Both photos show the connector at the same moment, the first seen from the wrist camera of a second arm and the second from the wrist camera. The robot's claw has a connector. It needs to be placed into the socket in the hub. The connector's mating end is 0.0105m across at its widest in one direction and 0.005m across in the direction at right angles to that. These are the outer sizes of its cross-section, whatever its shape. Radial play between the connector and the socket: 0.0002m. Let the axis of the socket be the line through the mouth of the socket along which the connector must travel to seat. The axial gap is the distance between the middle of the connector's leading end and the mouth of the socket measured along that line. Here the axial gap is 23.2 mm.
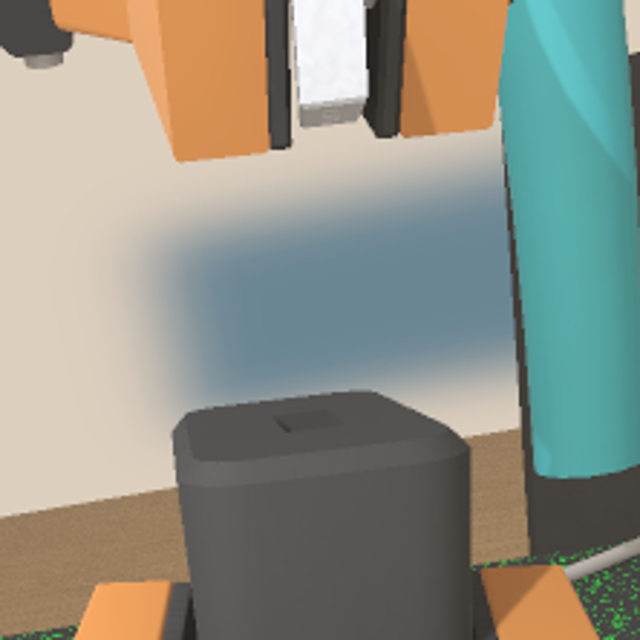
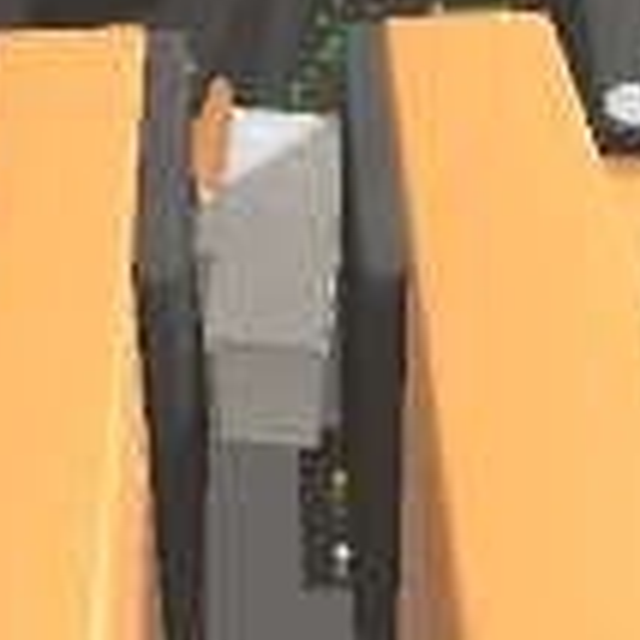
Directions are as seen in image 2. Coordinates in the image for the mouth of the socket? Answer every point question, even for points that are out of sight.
(341, 506)

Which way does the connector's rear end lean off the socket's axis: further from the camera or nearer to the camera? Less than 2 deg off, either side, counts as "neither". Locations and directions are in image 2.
neither

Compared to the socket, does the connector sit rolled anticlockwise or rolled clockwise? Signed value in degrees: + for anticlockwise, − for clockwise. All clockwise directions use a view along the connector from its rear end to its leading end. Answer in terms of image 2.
-8

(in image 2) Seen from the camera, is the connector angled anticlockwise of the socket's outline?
No

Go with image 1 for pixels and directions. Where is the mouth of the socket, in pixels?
(307, 420)

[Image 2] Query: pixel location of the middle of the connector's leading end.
(280, 353)

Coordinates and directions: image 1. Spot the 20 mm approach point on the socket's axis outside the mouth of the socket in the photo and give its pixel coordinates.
(287, 167)

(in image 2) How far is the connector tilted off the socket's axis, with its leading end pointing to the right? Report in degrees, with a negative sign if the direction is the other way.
0

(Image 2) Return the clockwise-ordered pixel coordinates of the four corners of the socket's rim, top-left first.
(296, 427), (379, 425), (388, 588), (302, 589)

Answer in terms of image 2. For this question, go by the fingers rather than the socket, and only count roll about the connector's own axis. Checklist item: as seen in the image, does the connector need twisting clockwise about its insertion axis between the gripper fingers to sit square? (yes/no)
No

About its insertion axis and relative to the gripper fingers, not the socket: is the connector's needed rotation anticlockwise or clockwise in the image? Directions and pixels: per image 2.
anticlockwise

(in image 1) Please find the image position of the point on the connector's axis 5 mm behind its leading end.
(327, 40)

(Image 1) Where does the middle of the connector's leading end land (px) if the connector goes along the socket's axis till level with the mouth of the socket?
(349, 416)

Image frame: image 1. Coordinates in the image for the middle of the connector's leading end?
(331, 115)

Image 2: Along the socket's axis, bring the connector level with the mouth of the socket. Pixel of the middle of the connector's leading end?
(283, 493)

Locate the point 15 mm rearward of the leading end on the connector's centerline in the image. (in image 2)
(278, 227)
